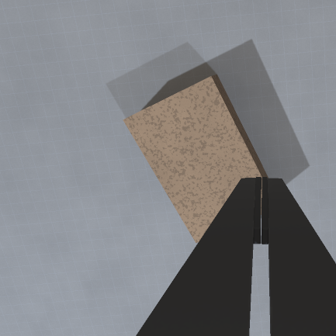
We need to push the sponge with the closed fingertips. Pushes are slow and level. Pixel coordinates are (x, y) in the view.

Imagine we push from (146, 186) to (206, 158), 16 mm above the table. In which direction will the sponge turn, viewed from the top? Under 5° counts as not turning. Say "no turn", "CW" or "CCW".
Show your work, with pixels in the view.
In the view, it goes mostly right.
The center of mass is at (206, 159).
The push's line passes through the center of mass.
Pushing right, through the center of mass, slides it with almost no turn.
Answer: no turn
